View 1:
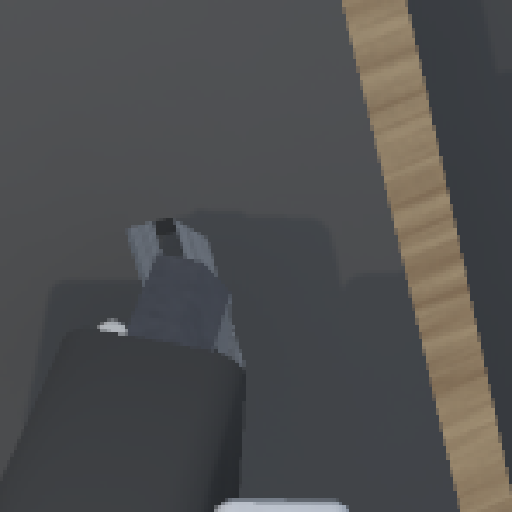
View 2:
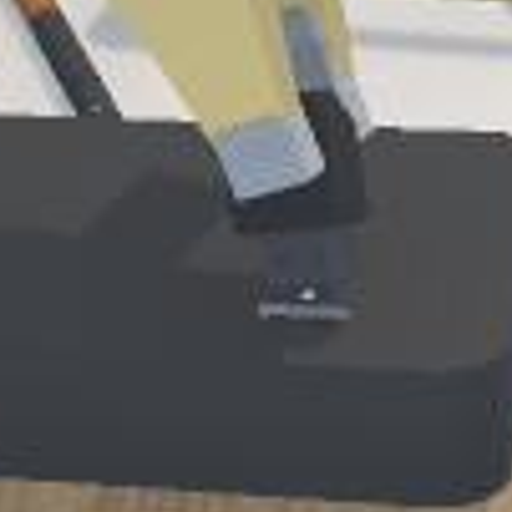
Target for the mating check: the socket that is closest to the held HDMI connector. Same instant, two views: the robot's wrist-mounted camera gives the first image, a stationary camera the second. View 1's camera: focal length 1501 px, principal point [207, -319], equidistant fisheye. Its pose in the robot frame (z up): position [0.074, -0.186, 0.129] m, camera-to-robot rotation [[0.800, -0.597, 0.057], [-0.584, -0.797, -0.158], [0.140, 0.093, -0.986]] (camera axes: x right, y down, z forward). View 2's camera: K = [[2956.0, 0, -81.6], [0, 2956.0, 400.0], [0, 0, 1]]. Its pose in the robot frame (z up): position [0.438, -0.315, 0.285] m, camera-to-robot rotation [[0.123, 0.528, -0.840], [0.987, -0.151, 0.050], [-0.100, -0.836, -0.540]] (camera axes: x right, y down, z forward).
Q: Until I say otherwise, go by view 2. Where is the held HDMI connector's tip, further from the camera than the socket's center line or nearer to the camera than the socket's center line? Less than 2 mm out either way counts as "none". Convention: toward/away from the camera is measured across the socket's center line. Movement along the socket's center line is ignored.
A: none
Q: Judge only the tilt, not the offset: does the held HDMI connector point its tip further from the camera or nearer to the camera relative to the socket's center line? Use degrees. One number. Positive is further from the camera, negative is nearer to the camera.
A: -26
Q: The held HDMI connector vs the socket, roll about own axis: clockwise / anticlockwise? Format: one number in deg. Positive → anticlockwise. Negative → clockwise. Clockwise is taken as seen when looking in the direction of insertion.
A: -16
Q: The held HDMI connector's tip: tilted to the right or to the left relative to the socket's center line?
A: right
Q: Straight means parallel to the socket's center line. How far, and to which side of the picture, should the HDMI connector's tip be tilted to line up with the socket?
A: 6° to the left
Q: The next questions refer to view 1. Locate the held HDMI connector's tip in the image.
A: [193, 338]
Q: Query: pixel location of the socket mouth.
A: [189, 312]
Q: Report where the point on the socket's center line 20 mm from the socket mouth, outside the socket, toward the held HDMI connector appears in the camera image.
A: [239, 490]
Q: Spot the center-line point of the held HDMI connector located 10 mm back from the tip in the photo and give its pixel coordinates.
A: [151, 459]
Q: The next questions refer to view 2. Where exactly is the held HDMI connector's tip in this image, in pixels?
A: [310, 285]
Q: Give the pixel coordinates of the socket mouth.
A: [303, 314]
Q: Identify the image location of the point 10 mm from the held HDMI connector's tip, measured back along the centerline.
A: [300, 221]
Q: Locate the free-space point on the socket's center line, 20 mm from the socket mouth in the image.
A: [299, 201]
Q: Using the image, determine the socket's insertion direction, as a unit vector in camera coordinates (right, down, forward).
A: [0.10, 0.84, 0.54]
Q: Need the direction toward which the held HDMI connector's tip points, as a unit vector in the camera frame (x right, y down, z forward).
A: [0.16, 0.98, 0.11]
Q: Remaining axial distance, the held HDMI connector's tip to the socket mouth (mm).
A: 5.2 mm
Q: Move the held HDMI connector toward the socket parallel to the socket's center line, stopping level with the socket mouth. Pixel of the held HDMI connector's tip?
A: [311, 314]
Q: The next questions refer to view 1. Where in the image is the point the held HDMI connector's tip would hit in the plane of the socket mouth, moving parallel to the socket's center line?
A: [182, 298]
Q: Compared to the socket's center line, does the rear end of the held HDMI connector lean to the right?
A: no
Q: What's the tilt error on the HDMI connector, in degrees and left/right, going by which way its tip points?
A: 24° right
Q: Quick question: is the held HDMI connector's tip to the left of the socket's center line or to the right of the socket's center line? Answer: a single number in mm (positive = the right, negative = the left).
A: -0.2
